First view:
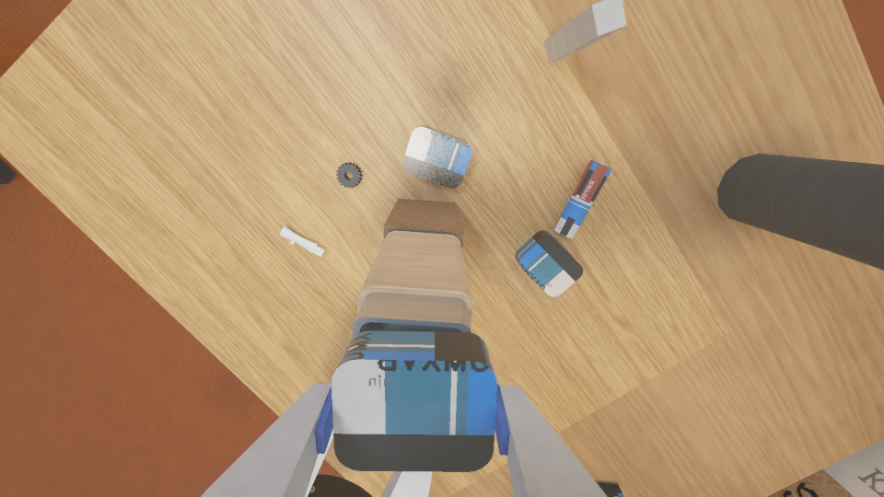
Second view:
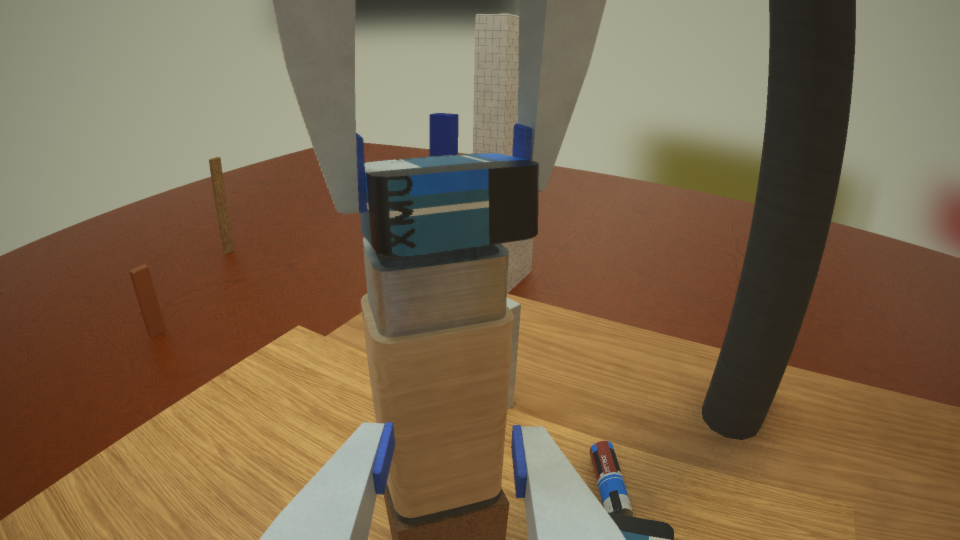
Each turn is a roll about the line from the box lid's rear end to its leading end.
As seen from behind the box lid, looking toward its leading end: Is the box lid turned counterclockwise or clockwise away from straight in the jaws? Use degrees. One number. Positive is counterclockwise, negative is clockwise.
0
